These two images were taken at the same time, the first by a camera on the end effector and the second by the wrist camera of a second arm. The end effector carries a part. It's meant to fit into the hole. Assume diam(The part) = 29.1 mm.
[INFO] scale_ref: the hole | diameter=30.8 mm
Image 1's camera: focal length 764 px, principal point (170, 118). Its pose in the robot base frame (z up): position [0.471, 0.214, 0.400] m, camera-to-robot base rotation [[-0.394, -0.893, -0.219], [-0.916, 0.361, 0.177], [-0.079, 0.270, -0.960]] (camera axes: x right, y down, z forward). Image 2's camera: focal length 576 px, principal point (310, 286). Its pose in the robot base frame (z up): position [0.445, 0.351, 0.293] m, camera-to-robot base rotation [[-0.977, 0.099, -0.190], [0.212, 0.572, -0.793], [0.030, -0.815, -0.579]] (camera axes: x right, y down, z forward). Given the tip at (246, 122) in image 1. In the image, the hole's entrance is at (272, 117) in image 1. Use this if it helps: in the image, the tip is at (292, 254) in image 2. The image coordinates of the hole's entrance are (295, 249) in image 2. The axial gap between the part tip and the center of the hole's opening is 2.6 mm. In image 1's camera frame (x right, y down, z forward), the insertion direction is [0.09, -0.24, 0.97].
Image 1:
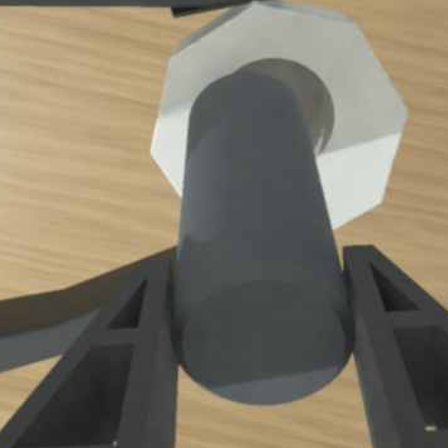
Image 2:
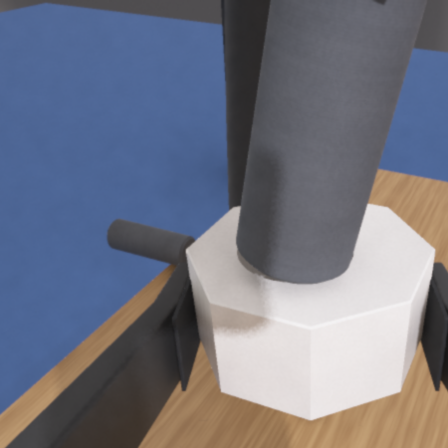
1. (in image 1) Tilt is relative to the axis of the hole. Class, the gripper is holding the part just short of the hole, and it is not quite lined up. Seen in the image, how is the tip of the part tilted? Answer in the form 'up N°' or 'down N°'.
up 11.3°

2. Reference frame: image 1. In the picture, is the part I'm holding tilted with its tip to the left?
Yes

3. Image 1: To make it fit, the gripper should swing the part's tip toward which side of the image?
Right

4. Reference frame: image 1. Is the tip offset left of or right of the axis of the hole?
left

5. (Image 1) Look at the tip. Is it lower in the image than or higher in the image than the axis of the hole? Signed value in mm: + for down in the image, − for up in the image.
1

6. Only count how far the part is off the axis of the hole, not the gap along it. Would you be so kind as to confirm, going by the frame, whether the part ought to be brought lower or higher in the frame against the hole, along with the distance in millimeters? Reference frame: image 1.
Higher, 1 mm
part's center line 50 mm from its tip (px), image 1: (254, 235)
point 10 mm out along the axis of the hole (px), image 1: (274, 127)
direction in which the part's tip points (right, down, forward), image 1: [0.06, -0.43, 0.90]
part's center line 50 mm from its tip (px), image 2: (337, 48)
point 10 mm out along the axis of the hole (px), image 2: (295, 215)
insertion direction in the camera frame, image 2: [0.00, 0.81, 0.58]
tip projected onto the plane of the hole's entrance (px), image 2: (292, 262)
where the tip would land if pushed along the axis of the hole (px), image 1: (246, 120)
